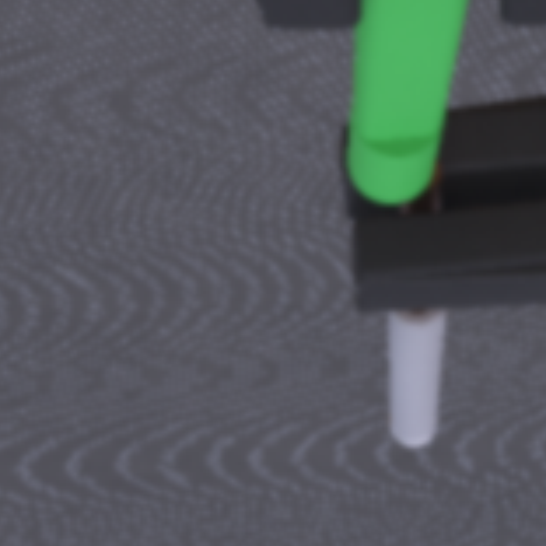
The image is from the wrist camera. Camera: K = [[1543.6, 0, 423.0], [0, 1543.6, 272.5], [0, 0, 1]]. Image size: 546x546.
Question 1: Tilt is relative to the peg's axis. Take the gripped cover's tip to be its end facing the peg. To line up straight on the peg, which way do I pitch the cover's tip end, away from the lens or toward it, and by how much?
Toward the lens, 4°
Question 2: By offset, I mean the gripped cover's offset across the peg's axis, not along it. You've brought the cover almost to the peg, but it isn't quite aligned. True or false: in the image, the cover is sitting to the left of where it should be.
True
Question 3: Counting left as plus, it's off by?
3.7 mm
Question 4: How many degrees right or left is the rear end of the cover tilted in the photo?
3° right.
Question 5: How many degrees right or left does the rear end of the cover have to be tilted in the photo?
3° left.
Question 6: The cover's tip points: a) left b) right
a
